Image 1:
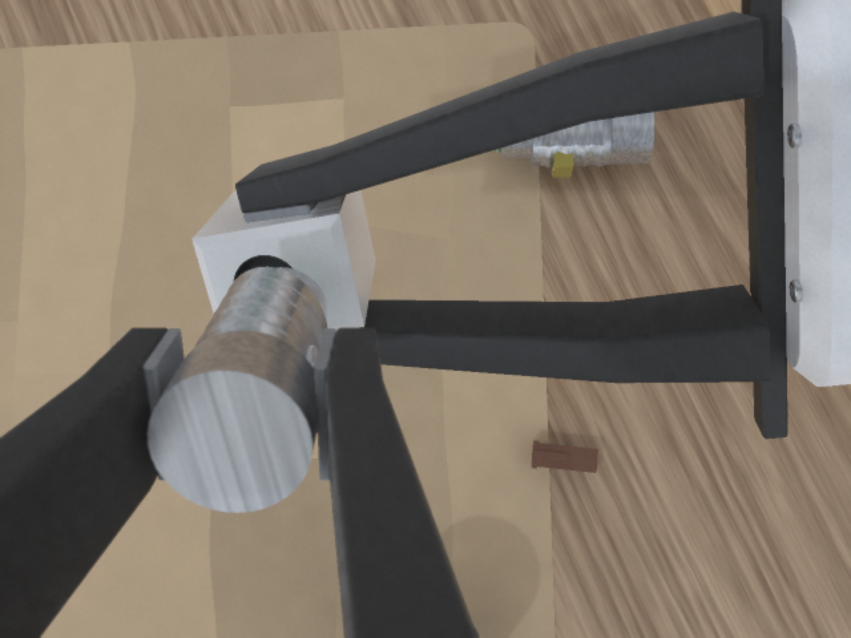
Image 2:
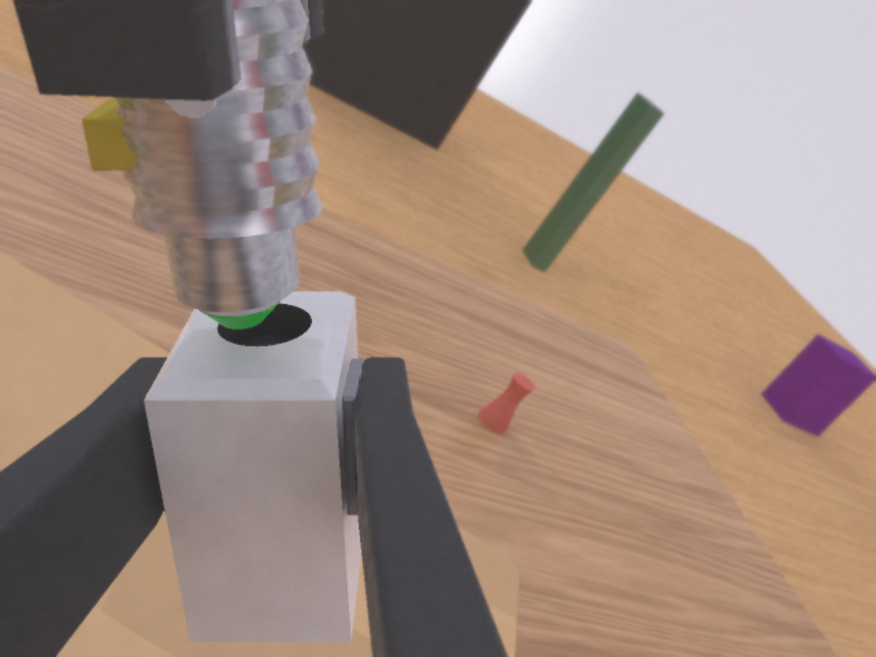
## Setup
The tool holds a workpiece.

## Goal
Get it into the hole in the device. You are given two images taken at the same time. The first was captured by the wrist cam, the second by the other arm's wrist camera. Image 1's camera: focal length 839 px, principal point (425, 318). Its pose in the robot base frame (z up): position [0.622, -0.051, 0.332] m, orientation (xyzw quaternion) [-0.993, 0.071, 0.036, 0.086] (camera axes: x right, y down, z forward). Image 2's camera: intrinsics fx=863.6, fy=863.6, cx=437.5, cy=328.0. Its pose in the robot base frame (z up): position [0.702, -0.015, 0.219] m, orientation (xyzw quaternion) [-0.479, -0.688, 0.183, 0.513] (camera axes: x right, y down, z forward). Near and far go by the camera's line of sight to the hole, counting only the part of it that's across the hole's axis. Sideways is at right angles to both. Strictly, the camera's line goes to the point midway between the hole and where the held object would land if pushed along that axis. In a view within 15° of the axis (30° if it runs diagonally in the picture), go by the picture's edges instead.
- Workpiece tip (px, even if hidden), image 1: (287, 298)
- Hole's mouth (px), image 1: (266, 287)
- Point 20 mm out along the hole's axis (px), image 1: (250, 319)
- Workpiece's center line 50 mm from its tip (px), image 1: (246, 402)
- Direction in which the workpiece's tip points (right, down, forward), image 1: [-0.01, -0.38, 0.92]
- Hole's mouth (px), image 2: (265, 323)
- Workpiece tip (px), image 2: (242, 319)
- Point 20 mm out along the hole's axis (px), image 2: (252, 209)
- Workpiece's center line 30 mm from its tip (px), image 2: (217, 132)
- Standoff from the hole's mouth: 3 mm
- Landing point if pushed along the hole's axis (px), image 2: (244, 338)
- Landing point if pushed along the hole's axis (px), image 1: (289, 293)
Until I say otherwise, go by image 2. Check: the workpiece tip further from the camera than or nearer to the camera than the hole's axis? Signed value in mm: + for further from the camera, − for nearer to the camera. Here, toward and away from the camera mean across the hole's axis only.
-4
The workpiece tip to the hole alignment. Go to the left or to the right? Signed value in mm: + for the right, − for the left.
4
